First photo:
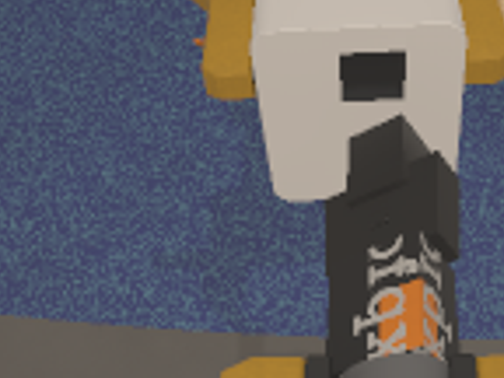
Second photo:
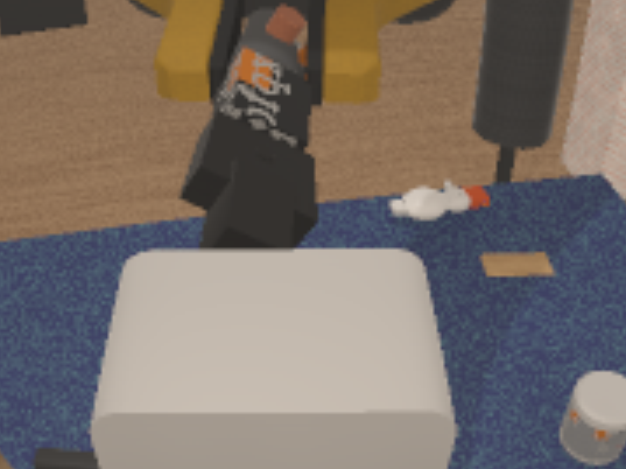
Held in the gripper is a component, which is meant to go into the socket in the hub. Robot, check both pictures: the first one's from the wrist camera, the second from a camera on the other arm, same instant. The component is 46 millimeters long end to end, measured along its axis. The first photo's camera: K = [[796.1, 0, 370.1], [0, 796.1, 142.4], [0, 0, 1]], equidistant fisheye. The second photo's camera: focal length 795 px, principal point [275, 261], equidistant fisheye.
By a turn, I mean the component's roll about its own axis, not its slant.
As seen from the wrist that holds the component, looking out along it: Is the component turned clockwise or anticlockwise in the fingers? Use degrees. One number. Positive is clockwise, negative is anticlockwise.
-31
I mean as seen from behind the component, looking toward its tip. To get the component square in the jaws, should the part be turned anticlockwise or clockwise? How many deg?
Clockwise, 31°
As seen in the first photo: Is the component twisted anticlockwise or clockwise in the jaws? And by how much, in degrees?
Anticlockwise, 31°
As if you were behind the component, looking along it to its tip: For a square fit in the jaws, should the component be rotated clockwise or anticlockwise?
Clockwise
